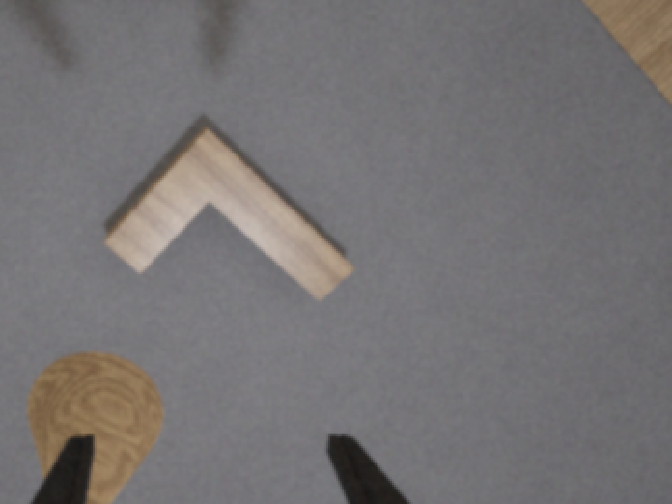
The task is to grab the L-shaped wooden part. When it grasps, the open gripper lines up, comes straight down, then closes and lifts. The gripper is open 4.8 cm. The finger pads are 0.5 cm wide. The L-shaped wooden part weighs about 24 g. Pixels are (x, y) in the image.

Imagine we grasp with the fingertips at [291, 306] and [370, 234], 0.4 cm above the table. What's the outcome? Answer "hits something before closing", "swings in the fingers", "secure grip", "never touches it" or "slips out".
secure grip
